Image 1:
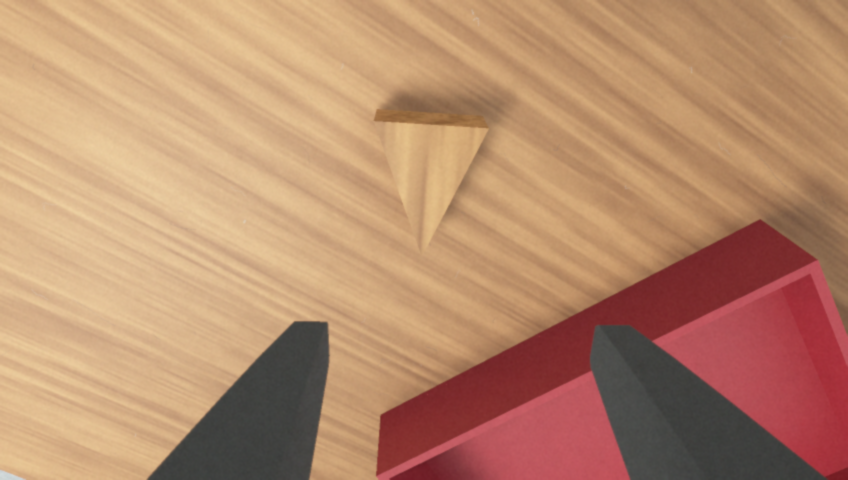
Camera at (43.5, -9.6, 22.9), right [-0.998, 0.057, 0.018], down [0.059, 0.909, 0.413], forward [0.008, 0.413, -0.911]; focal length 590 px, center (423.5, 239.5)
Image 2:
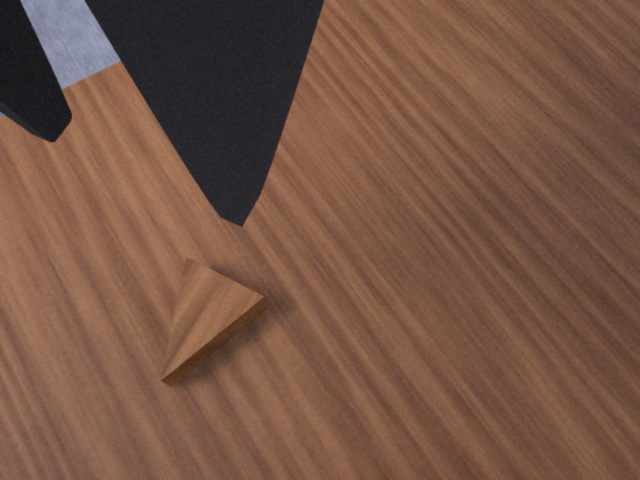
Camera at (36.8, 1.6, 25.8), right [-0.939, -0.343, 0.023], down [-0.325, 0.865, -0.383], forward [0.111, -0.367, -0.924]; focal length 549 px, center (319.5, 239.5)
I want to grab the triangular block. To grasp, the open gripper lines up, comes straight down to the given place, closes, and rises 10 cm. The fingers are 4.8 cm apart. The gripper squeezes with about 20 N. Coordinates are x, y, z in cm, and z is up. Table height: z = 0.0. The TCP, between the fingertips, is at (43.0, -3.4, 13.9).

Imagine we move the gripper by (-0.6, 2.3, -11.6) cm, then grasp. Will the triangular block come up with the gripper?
No.

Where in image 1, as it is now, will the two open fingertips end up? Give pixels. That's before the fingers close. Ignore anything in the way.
(392, 214) and (519, 217)
